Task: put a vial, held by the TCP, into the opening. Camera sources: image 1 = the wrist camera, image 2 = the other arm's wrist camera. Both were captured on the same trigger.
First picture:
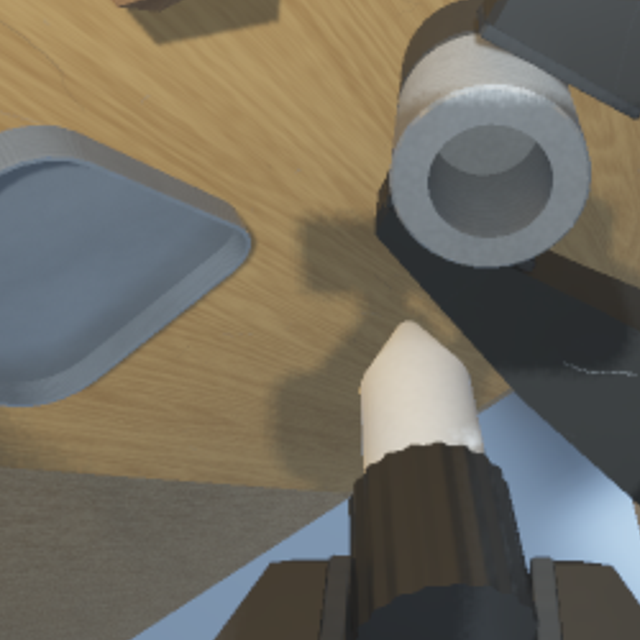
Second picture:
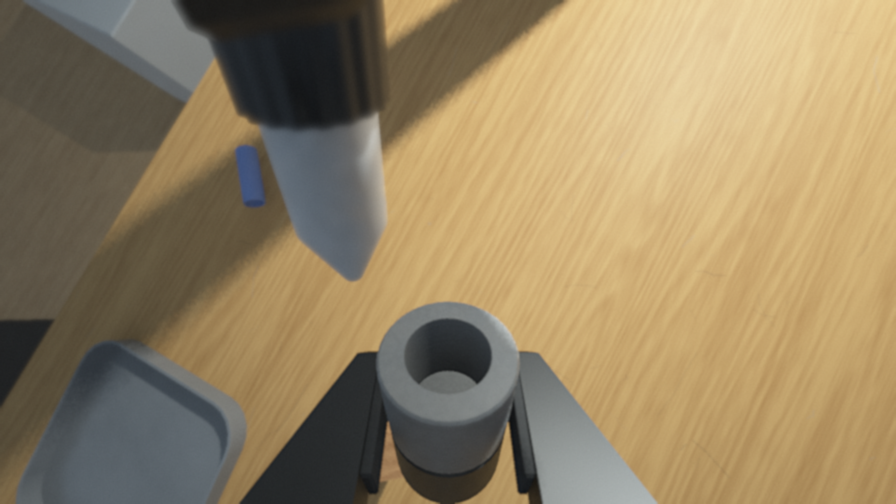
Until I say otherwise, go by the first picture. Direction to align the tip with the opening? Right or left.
right
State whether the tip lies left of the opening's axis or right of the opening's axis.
left
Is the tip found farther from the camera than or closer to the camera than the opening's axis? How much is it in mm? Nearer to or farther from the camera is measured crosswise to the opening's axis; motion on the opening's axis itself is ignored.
farther, 10 mm
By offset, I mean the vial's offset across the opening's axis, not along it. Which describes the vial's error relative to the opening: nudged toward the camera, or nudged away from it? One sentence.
It's nudged away from the camera.
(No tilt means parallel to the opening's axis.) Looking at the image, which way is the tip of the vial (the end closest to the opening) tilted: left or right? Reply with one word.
left
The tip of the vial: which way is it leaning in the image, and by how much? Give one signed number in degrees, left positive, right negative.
6°
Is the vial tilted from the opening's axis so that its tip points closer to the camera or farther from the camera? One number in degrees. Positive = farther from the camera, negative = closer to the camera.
0
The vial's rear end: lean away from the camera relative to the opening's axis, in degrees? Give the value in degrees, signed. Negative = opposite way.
0
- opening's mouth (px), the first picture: [490, 183]
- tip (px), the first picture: [408, 331]
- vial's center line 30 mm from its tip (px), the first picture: [437, 569]
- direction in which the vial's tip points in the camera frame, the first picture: [-0.09, -0.57, 0.82]
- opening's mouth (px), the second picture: [448, 352]
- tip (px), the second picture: [353, 274]
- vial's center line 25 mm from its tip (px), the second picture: [311, 76]
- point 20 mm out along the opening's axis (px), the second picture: [447, 250]
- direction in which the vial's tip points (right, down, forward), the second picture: [-0.05, 0.71, 0.70]
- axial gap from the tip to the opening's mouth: 14 mm
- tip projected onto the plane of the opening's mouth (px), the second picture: [368, 337]
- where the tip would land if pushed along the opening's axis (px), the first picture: [412, 261]
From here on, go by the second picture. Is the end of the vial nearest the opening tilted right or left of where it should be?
left
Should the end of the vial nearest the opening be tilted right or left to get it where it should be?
right
